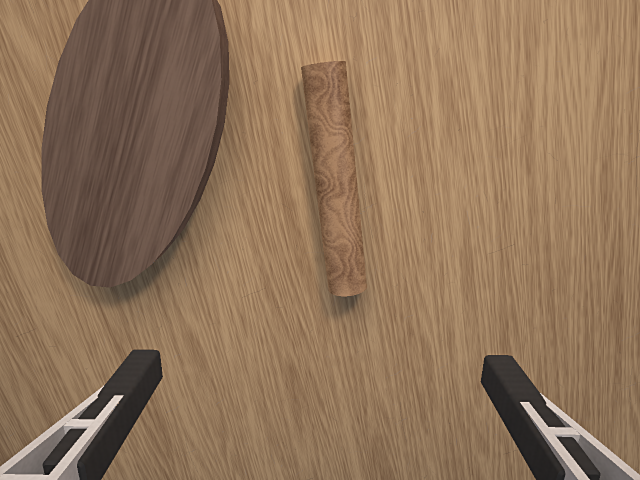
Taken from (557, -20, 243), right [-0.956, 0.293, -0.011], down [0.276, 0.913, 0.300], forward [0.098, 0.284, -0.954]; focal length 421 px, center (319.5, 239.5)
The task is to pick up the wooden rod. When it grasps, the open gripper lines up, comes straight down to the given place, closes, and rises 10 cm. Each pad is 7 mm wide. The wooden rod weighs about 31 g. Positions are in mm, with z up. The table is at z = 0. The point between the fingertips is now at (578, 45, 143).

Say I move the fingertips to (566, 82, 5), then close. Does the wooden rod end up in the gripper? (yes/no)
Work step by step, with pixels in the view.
Open fingertips: (287, 278) and (432, 280)
Their height above the table: 5 mm
Way in: clear.
The fingers overlap it by 18 mm from their tips.
Width at the pads: 23 mm
Once gripped, the pads press on it about 5° from head-on.
Weight: about 31 g
Center of mass: (336, 185), 60 mm horizontally from the middle of where it's gripped
The pads can hold that.
Answer: yes
